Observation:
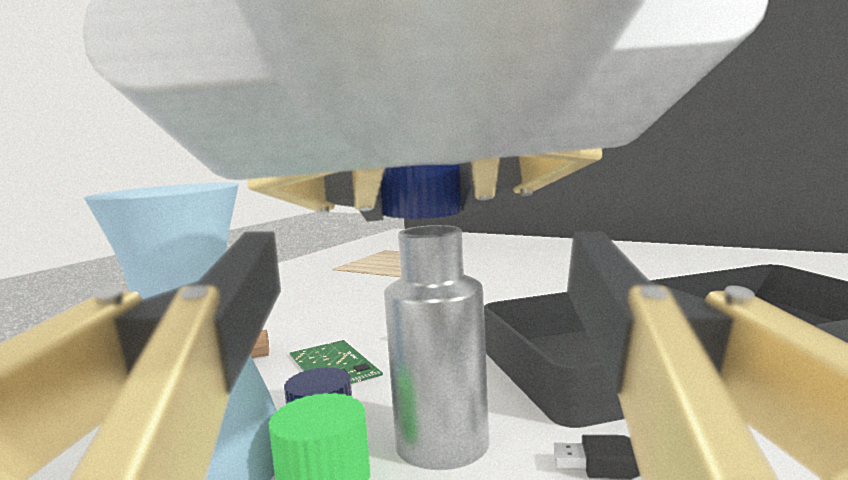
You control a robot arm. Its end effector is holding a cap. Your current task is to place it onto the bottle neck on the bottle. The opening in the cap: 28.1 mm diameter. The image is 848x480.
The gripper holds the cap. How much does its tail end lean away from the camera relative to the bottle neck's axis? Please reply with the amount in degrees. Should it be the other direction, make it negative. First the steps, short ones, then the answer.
If it were straight, the cap would be seen about 82° from end-on
It's seen about 82° from end-on
Its tail end leans 82 - 82 = 0°
Final answer: 0

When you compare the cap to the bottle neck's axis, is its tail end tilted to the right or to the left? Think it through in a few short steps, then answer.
Bottom at [421, 212]
10 mm back along its center line: [420, 188]
If it were straight, that would be at [419, 189]
The difference has a component of 0.7 px to the right
At about 2.4 px/mm, that's 0.7 / 2.4 = 0.3 mm
Its tail end leans asin(0.3 / 10) = 2° that way, so its bottom points to the left
Final answer: right

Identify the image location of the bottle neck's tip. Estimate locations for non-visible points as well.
[429, 230]

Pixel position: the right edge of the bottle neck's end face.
[460, 228]

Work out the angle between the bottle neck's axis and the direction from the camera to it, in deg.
80 degrees

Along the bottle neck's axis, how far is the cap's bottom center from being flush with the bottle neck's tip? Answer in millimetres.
8.3 mm

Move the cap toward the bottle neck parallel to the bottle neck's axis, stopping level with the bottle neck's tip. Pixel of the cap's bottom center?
[422, 232]
